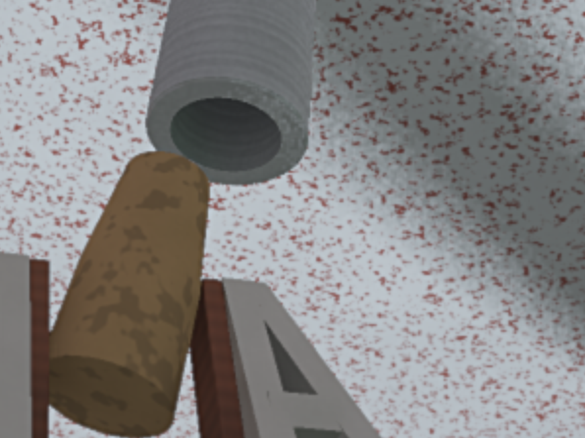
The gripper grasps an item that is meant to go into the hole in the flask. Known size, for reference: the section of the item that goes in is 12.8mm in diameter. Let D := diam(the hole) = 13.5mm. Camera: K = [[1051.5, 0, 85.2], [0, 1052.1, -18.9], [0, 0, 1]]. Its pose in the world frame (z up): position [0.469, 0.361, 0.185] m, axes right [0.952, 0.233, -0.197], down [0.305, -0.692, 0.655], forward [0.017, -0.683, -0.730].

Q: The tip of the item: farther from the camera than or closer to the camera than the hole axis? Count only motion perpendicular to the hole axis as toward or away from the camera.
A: Closer
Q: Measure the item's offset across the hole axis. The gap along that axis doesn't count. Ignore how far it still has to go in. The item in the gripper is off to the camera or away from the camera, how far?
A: To the camera, 4.0 mm.
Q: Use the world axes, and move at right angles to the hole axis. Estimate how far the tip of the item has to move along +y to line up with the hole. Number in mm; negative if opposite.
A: -2.7
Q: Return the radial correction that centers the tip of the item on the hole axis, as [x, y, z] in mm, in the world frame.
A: [6.5, -2.7, 0.0]
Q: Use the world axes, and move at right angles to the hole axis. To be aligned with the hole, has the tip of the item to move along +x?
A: Yes
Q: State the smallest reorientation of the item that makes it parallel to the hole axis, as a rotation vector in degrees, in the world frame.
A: [0, 5, 0]
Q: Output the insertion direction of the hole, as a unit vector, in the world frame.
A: [0.00, 0.00, -1.00]
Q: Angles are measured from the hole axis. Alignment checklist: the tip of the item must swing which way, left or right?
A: left
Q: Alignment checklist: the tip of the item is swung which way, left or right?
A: right
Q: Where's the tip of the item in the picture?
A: x=167, y=181
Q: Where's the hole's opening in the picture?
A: x=225, y=135
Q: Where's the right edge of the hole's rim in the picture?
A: x=281, y=145
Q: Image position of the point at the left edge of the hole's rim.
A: x=170, y=126
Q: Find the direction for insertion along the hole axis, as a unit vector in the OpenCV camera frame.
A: [0.20, -0.65, 0.73]
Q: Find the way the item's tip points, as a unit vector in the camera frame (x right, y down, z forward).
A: [0.28, -0.62, 0.73]
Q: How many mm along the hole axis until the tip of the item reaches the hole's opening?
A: 11.3 mm
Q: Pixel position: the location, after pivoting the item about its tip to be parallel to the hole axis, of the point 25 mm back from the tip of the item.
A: x=130, y=392
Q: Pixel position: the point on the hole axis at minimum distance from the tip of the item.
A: x=215, y=211
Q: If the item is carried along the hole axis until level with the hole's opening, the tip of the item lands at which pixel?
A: x=180, y=105
